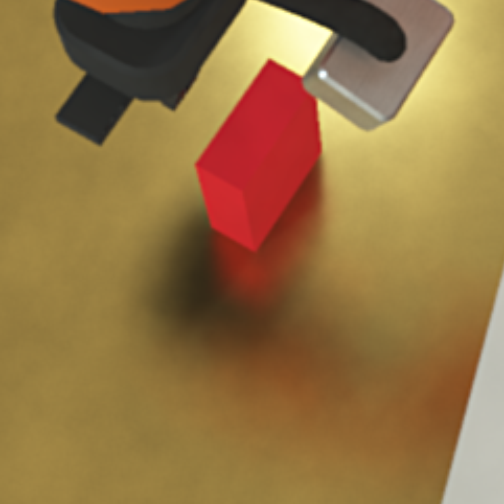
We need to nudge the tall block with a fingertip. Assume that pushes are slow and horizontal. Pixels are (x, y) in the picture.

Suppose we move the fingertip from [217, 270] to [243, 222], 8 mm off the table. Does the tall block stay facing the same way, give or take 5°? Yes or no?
Yes
